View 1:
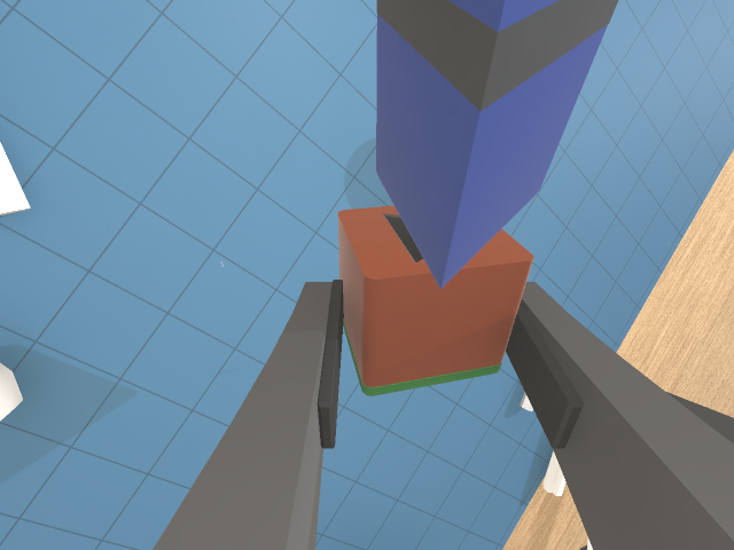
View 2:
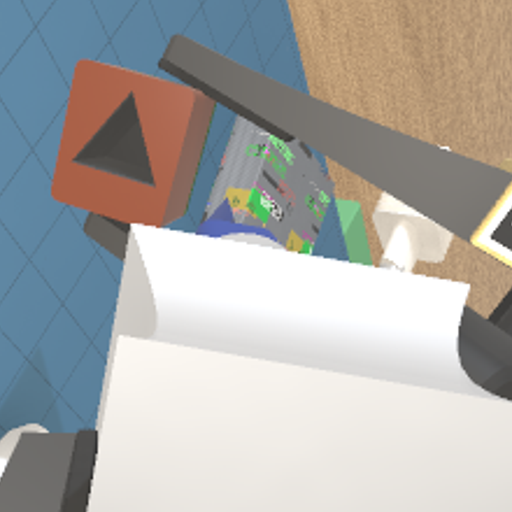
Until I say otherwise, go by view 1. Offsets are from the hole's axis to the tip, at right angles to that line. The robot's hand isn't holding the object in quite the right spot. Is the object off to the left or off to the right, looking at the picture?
It's off to the right.

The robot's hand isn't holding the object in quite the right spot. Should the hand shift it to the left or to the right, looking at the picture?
It should shift it to the left.

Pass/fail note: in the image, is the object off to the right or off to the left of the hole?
Off to the right

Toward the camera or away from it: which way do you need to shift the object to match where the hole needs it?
Away

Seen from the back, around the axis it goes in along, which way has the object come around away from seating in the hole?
Counterclockwise

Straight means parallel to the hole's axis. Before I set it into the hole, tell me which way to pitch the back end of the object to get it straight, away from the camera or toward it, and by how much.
Away from the camera by 16.6°

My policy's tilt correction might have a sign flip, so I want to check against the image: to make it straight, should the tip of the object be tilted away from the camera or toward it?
The tip should be tilted toward the camera.
